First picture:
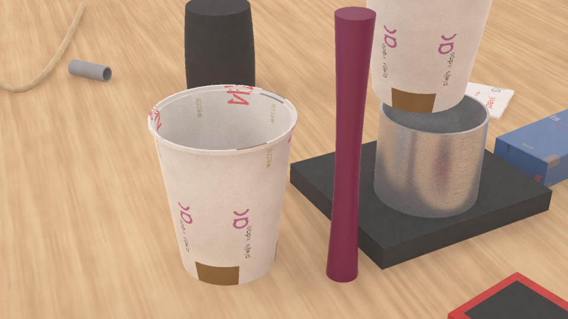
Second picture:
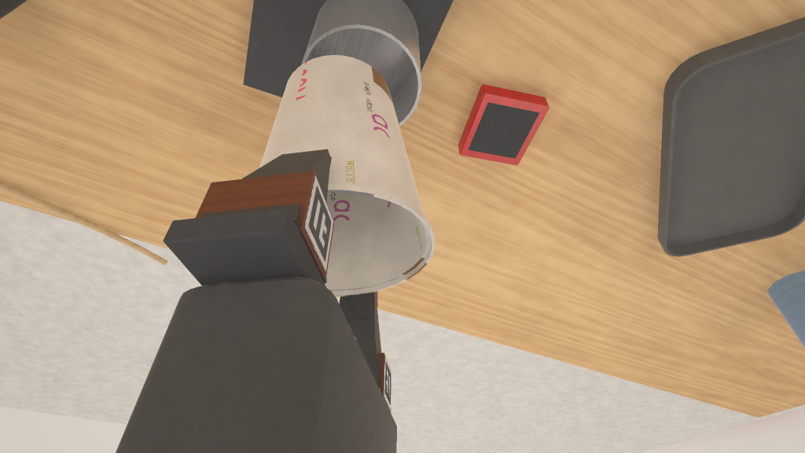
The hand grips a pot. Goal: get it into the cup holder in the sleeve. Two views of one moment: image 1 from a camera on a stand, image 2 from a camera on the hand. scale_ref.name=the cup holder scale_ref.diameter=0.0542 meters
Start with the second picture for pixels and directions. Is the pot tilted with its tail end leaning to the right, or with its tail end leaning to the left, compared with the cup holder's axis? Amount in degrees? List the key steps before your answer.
Tip at [338, 102]
50 mm back along its center line: [337, 185]
If it were straight, that would be at [325, 173]
The difference has a component of 14.1 px to the right
At about 2.64 px/mm, that's 14.1 / 2.64 = 5.3 mm
Its tail end leans asin(5.3 / 50) = 6° that way, so its tip points to the left
So: 6 degrees right
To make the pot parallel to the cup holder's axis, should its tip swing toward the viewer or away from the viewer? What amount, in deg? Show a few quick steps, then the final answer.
Tip at [338, 102]
50 mm back along its center line: [337, 185]
If it were straight, that would be at [325, 173]
The difference has a component of 10.4 px away from the viewer
At about 1.93 px/mm, that's 10.4 / 1.93 = 5.4 mm
Its tail end leans asin(5.4 / 50) = 6° that way, so its tip points toward the viewer
So: 6 degrees away
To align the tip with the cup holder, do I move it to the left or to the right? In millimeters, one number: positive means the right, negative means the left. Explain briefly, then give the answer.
Tip at [338, 102], cup holder at [361, 86]
Gap along the axis ≈ 10.7 mm
Pushed straight in, it lands at [341, 90]
Its miss has a component of 19.2 px to the left
Scale that way ≈ 2.14 px/mm
Offset = 19.2 / 2.14 = 9.0 mm
So: 9.0
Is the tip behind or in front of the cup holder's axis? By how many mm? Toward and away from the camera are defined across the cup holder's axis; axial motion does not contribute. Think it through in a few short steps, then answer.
The second picture: tip at [338, 102], cup holder at [361, 86]
The first picture: tip at [418, 87], cup holder at [434, 109]
Let g be the gap along the axis, d the offset away from the second picture's camera, and s the offset to the right in the second picture
s ≈ -9.0 mm
In the second picture it looks 8.4 mm out along the axis: 0.5 g + 0.87 d + 0.04 s = 8.4
In the first picture it looks 10.9 mm out along the axis: 0.9 g - 0.33 d - 0.28 s = 10.9
Solving: g = 10.7 mm, d = 3.9 mm
So: 3.9 mm behind
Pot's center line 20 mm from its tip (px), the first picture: [421, 53]
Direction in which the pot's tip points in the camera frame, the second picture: [-0.08, -0.82, 0.57]
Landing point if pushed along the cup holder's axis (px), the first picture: [416, 105]
